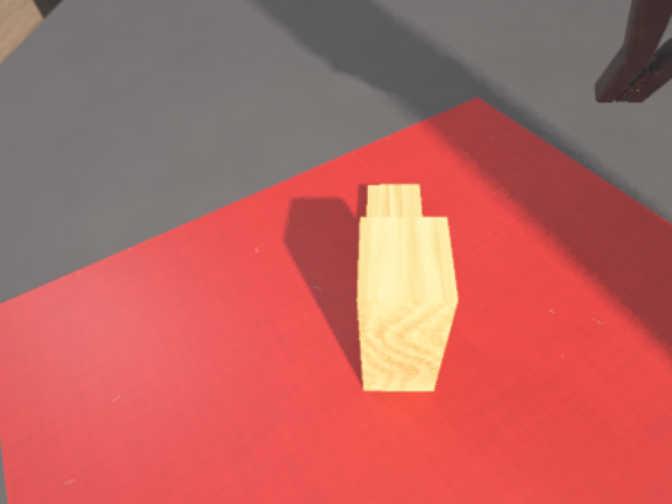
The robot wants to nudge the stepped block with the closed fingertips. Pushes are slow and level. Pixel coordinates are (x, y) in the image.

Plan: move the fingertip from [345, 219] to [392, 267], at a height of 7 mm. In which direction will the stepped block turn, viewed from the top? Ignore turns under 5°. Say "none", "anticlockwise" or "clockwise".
clockwise
